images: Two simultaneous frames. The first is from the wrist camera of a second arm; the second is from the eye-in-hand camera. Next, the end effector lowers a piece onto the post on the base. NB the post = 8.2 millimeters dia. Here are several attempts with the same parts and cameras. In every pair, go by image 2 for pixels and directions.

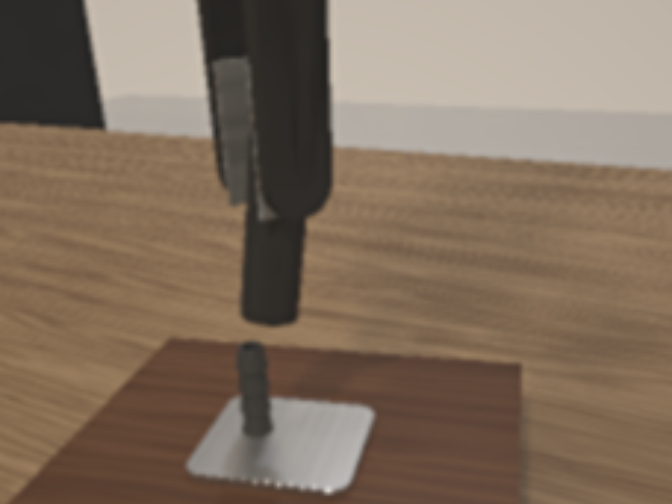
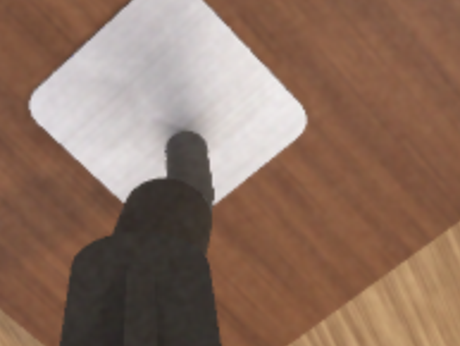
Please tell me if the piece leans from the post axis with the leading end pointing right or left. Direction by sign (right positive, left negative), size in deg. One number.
+9.2
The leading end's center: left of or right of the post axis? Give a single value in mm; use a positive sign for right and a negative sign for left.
-4.0
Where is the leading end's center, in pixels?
(167, 217)
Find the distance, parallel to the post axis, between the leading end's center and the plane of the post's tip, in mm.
7.6 mm

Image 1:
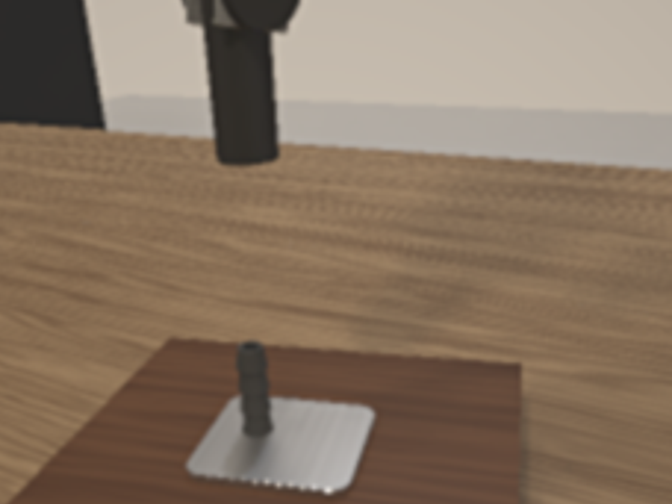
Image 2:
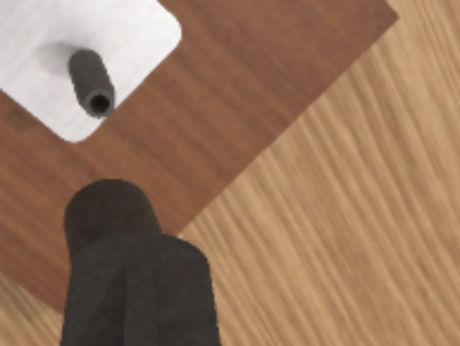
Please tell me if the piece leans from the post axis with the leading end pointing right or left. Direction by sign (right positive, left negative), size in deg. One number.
0.0
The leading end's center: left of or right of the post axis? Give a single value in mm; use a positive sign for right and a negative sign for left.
-4.9
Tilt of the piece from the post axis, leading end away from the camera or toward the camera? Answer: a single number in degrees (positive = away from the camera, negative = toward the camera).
0.0
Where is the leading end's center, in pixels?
(108, 218)
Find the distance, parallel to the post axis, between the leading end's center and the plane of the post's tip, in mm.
43.9 mm
